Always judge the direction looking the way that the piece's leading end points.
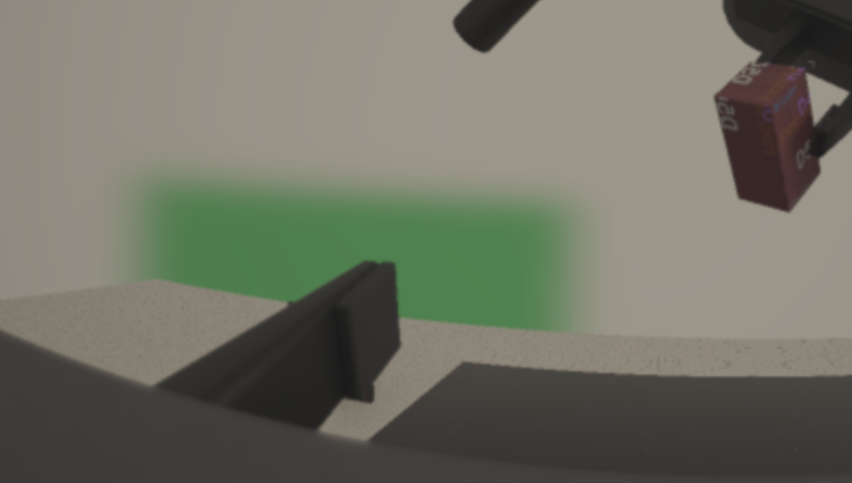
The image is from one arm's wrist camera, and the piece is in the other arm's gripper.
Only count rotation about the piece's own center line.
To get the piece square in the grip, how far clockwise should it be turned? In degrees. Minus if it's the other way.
-19
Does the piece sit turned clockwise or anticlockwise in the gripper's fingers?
Clockwise
